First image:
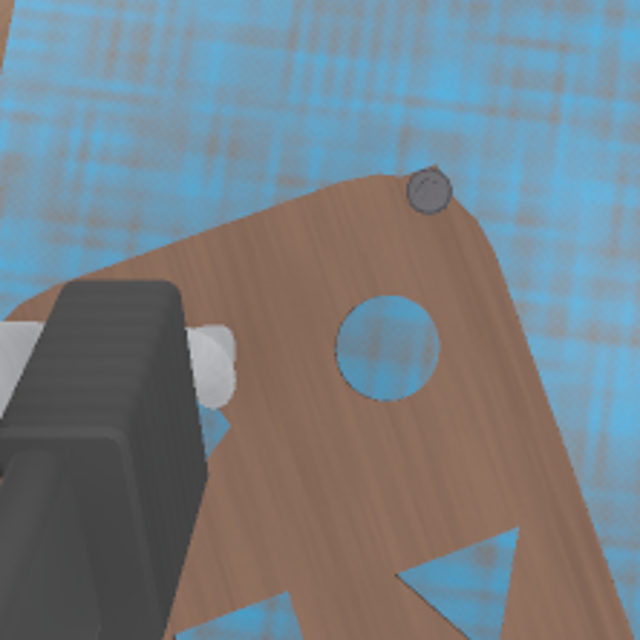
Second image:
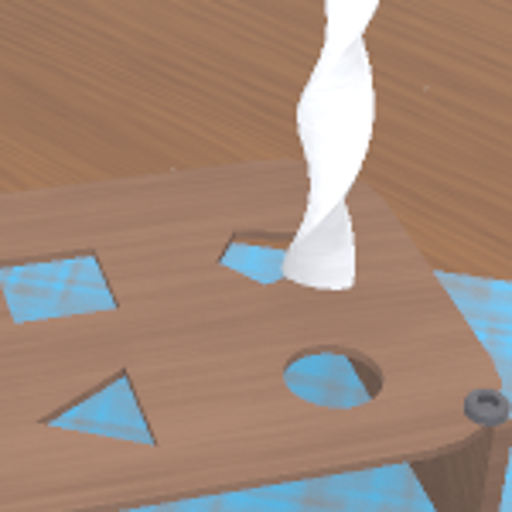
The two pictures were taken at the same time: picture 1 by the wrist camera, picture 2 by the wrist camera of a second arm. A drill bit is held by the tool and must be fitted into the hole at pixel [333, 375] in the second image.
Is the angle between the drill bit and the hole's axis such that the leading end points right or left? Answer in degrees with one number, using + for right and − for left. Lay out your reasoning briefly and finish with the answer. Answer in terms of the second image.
Leading end at (317, 277)
30 mm back along its center line: (336, 104)
If it were straight, that would be at (334, 102)
The difference has a component of 1.7 px right
At about 7.27 px/mm, that's 1.7 / 7.27 = 0.2 mm
Its tail end leans asin(0.2 / 30) = 0° that way
Final answer: 0
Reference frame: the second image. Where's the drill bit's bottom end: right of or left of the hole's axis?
left
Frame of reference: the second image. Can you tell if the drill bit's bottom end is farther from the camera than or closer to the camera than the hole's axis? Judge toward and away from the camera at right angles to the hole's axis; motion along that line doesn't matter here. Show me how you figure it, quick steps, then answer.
Leading end at (317, 277), hole at (333, 375)
Gap along the axis ≈ 0.2 mm
Pushed straight in, it lands at (317, 279)
Its miss has a component of 94.4 px farther from the camera
Scale that way ≈ 4.22 px/mm
Offset = 94.4 / 4.22 = 22.4 mm
Final answer: farther
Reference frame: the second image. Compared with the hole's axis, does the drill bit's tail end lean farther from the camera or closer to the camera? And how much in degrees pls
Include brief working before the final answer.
If it were straight, the drill bit would be seen about 54° from end-on
It's seen about 54° from end-on
Its tail end leans 54 - 54 = 0°
Final answer: 0°
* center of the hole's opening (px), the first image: (387, 347)
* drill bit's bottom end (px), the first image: (215, 366)
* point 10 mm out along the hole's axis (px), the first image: (379, 349)
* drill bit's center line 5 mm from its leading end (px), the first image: (207, 367)
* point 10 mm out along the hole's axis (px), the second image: (339, 318)
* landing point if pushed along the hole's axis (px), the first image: (215, 366)
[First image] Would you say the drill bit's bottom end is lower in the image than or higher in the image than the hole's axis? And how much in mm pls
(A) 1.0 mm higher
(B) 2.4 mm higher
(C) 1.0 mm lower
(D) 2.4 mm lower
D
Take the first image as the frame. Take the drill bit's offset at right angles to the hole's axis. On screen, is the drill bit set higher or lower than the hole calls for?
lower
